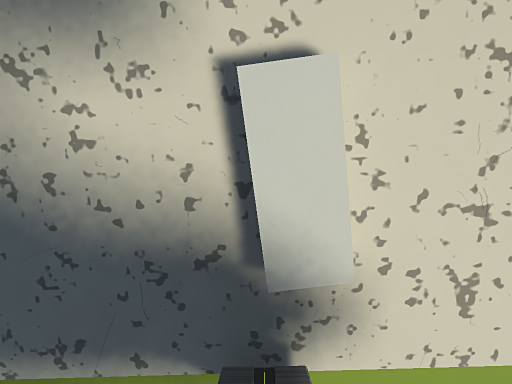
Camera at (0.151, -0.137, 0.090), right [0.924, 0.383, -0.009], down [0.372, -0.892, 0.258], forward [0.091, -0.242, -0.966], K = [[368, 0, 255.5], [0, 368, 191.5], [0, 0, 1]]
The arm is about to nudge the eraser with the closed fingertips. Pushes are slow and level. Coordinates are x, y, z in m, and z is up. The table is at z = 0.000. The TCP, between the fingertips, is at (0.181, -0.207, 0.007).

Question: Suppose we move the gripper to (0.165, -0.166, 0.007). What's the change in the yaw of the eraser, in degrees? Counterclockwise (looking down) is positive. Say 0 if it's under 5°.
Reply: -6

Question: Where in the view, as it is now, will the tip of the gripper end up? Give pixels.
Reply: (266, 232)

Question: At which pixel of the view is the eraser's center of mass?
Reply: (297, 177)
